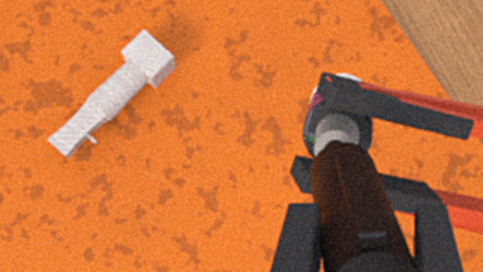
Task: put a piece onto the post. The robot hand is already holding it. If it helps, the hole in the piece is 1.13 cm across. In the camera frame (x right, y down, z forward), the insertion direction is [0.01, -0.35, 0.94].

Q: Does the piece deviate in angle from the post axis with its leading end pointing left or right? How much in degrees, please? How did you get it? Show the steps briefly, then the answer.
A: Leading end at (343, 173)
30 mm back along its center line: (357, 227)
If it were straight, that would be at (337, 228)
The difference has a component of 19.8 px right
At about 5.85 px/mm, that's 19.8 / 5.85 = 3.4 mm
Its rear end leans asin(3.4 / 30) = 7° that way, so its leading end points left
Answer: left, 7 degrees

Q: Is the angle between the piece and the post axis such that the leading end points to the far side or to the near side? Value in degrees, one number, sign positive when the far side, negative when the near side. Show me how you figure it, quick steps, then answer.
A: If it were straight, the piece would be seen about 18° from end-on
It's seen about 18° from end-on
Its rear end leans 18 - 18 = 0°
Answer: 0

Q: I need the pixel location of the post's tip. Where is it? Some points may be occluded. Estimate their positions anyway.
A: (333, 162)

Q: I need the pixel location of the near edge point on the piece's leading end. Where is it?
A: (346, 141)

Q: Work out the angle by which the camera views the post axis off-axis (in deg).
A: 18 degrees

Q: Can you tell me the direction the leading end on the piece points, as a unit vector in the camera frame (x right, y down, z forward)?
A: [-0.11, -0.34, 0.93]

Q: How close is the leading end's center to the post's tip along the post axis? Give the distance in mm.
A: 7.4 mm

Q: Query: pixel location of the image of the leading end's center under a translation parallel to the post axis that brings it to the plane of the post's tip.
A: (344, 162)
